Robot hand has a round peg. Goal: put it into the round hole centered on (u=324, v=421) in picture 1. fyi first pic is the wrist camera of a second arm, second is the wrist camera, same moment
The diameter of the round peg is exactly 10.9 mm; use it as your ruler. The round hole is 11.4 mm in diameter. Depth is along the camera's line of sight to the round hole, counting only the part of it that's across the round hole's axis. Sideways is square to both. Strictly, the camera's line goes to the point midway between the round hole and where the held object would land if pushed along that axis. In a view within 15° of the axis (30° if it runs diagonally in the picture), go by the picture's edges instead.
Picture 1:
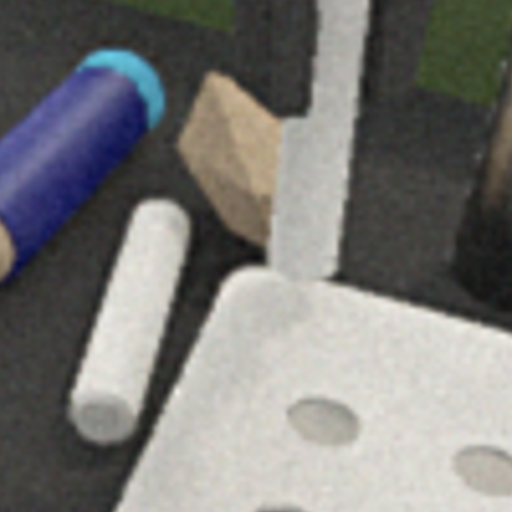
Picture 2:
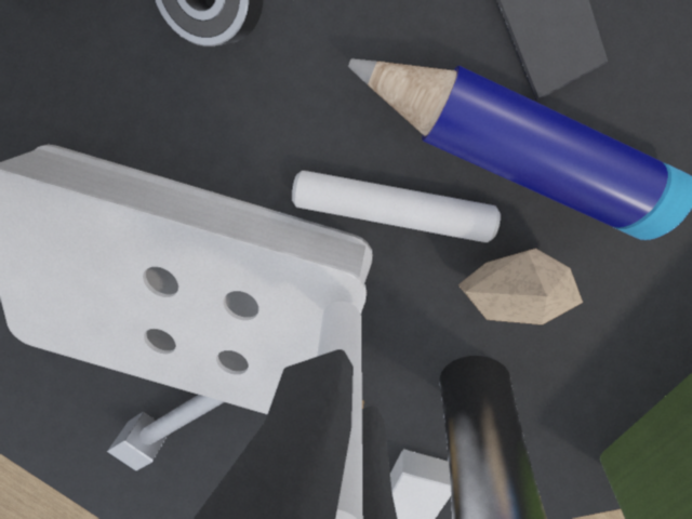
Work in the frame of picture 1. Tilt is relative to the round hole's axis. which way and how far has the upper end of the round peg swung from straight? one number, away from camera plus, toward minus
+6°
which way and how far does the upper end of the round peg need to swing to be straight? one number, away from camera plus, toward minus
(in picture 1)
-6°
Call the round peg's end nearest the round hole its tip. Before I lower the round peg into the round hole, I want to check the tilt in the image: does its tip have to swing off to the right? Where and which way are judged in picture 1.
No
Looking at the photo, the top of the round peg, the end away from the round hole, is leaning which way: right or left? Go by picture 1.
left
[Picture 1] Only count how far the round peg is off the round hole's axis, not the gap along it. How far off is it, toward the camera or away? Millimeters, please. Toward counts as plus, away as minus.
-30.9 mm
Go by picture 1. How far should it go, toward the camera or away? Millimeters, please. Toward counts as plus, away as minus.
+30.9 mm
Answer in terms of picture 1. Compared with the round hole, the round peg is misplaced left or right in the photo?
Left
